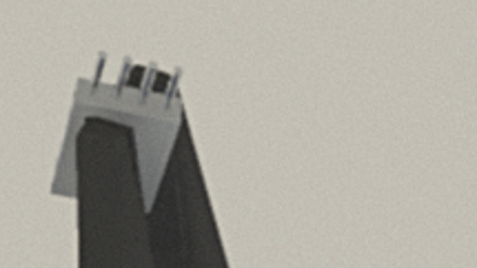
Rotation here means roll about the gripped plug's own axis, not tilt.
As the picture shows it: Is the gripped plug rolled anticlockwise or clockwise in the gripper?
anticlockwise
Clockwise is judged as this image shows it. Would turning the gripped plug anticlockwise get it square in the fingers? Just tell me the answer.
no
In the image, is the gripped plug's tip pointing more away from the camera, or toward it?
toward
